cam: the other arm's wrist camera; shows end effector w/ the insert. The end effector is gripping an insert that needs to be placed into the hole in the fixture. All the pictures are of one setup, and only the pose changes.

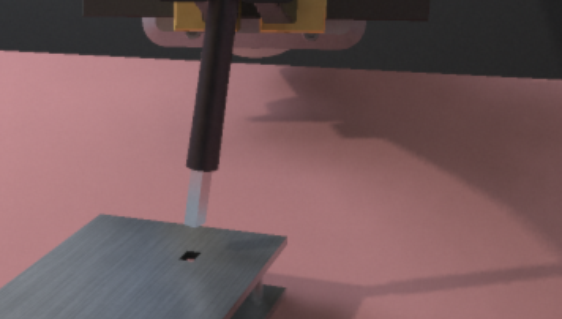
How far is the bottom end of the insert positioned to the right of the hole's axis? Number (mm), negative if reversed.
1.0

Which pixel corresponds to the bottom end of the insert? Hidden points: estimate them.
(194, 224)

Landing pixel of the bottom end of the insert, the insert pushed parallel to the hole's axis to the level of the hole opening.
(195, 250)

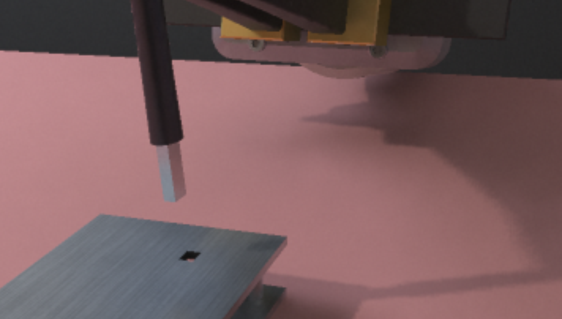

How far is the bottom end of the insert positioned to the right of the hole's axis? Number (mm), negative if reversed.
-2.2

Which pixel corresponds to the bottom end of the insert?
(175, 197)

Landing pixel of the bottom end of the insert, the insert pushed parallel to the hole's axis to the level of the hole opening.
(177, 254)

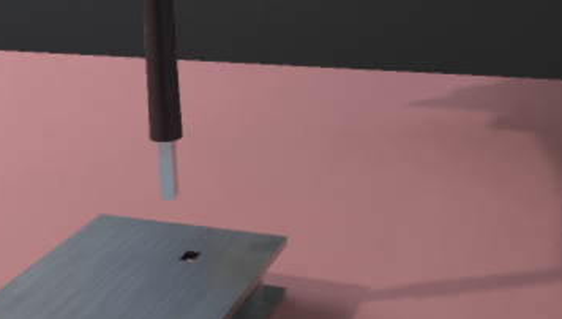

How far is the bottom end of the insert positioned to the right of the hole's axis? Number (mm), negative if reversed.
-3.1

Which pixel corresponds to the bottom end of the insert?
(169, 196)

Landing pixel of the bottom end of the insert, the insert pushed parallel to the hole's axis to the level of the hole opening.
(172, 256)

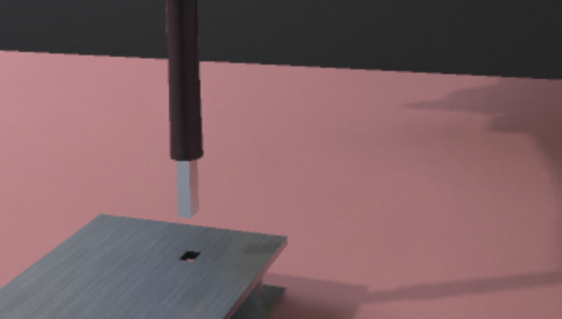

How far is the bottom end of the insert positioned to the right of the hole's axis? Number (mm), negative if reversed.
0.0

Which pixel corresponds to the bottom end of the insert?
(188, 214)

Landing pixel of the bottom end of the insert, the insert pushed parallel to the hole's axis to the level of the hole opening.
(190, 256)

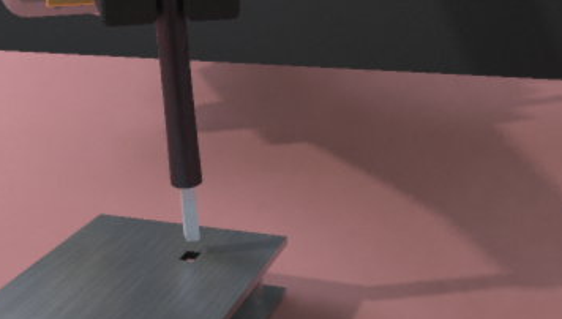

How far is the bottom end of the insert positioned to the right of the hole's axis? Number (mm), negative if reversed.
0.4

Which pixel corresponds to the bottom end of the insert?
(191, 237)

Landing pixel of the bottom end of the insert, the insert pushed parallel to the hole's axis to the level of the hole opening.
(192, 251)

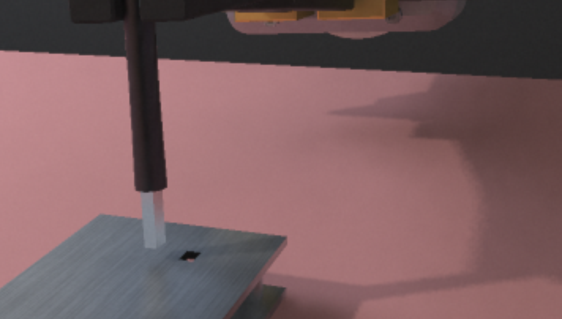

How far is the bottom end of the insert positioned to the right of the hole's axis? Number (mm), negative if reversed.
-6.1

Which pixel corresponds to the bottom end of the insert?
(155, 245)

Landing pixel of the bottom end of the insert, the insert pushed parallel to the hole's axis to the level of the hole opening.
(155, 257)

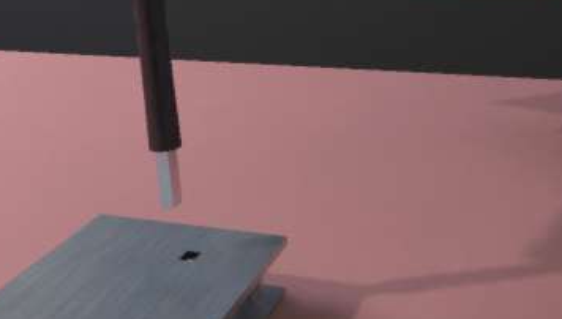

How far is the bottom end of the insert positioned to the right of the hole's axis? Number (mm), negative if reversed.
-2.9

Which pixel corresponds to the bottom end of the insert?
(172, 205)

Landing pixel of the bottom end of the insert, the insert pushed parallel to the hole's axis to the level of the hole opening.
(173, 251)
